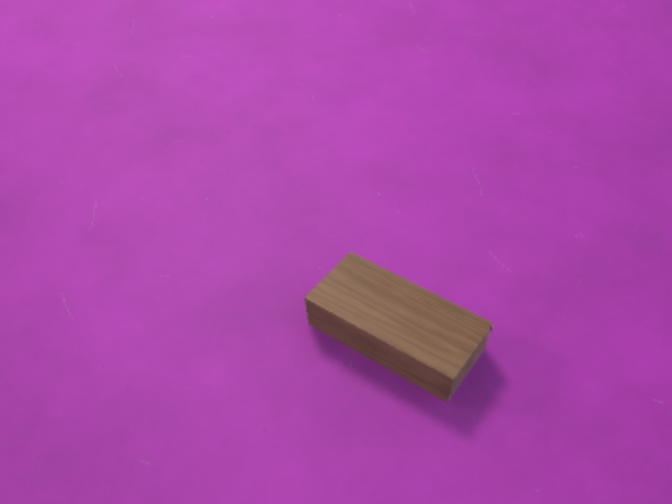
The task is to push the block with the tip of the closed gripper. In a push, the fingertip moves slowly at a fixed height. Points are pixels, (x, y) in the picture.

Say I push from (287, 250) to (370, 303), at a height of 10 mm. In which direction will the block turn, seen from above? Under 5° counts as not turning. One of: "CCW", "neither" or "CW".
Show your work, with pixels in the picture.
In the picture, it goes mostly right.
The center of mass is at (396, 323).
The push's line passes through the center of mass.
Pushing right, through the center of mass, slides it with almost no turn.
Answer: neither
